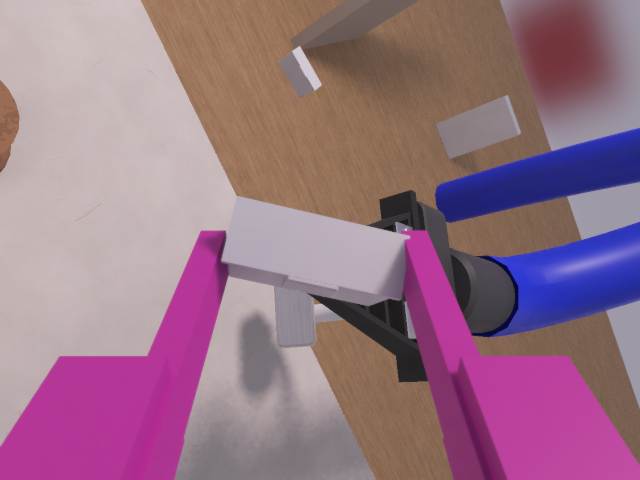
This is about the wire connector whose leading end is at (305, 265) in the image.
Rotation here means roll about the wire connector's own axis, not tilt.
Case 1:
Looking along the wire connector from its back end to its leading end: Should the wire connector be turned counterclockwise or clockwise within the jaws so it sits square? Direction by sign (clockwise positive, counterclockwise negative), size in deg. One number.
-11
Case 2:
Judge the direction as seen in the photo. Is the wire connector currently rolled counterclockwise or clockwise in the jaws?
clockwise
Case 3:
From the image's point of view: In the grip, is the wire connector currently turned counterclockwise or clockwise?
clockwise
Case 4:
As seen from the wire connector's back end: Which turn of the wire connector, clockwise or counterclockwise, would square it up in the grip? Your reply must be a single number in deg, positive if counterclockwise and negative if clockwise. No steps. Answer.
11
